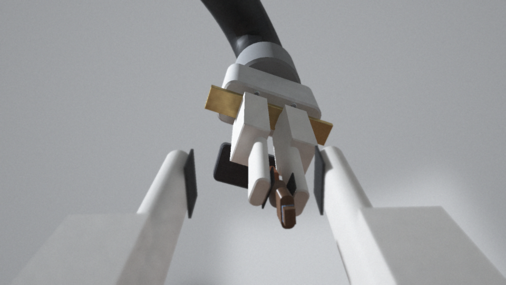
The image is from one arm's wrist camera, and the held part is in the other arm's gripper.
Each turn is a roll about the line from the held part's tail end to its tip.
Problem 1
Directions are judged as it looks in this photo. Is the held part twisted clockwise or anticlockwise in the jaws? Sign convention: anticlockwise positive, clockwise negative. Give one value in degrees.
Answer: 22.0
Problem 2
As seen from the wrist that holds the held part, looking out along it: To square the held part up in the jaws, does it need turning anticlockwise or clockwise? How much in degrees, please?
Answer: Anticlockwise, 22.0 degrees
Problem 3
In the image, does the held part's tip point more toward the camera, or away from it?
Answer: Toward
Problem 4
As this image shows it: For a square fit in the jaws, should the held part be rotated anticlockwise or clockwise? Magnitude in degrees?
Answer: Clockwise, 22.0 degrees
